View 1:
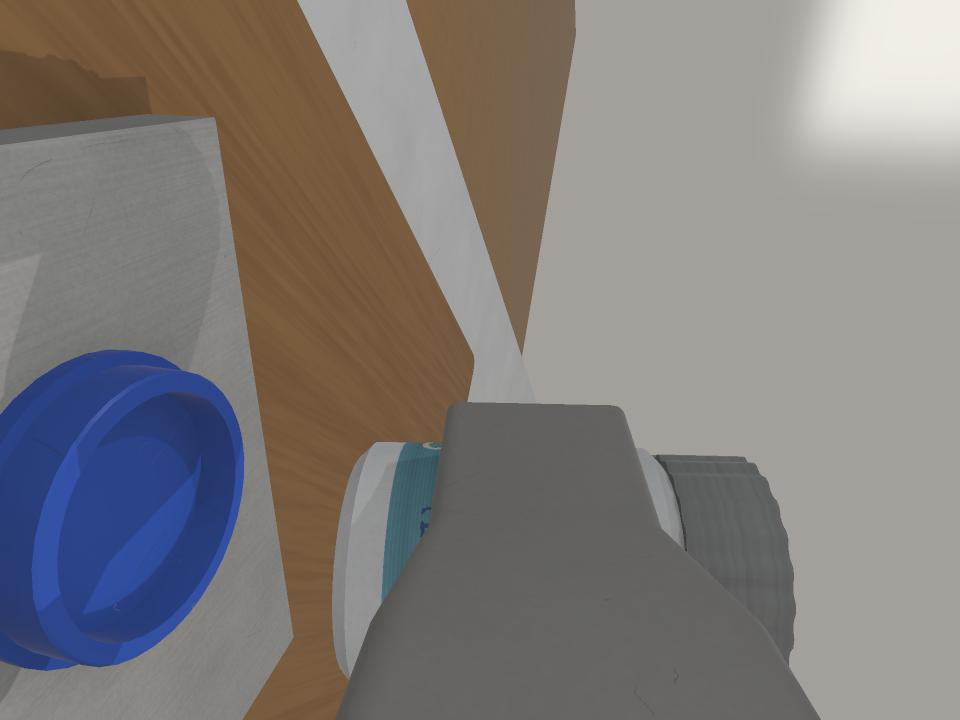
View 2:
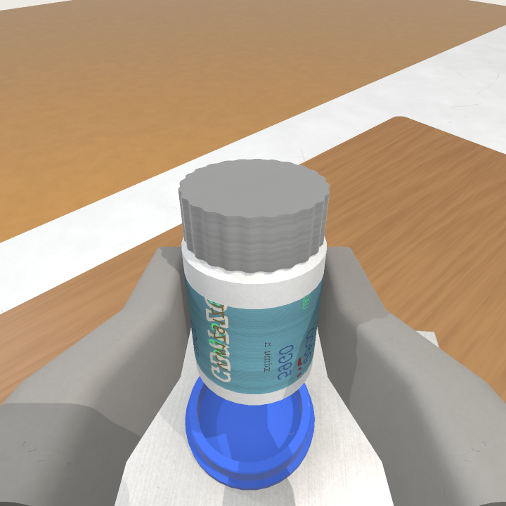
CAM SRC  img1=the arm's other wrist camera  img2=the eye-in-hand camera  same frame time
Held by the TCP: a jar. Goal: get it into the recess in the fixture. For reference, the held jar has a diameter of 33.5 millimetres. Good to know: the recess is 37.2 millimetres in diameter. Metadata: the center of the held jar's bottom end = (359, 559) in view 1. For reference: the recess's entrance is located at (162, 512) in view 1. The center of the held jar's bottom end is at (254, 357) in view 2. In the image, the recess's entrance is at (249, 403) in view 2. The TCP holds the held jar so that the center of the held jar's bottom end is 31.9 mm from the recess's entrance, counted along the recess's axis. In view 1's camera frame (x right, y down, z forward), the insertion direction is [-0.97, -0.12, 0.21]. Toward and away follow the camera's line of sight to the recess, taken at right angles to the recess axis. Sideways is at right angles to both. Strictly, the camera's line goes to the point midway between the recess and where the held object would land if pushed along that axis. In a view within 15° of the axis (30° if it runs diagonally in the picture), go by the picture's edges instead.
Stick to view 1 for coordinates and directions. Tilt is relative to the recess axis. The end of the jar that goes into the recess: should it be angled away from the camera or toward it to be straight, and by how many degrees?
Away from the camera, 8°

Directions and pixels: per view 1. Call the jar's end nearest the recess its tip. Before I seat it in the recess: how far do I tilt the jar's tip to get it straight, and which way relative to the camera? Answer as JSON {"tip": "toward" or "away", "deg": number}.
{"tip": "away", "deg": 8}
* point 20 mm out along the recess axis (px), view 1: (281, 535)
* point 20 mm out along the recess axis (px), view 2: (248, 377)

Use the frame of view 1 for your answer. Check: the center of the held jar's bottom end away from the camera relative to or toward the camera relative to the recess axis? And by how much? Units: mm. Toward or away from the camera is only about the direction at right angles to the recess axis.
1.2 mm away

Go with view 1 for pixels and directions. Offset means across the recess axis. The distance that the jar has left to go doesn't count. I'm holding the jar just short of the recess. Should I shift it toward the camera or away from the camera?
I should shift it toward the camera.
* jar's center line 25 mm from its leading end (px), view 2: (254, 290)
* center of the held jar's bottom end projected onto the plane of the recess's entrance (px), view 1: (165, 520)
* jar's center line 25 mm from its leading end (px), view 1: (534, 564)
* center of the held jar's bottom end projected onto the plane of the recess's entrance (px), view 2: (254, 403)

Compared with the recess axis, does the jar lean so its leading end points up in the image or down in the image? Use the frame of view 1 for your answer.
down

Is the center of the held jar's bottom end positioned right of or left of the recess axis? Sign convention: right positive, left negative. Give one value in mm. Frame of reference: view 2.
1.7

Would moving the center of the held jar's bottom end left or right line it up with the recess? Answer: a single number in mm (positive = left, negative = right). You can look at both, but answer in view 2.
1.7
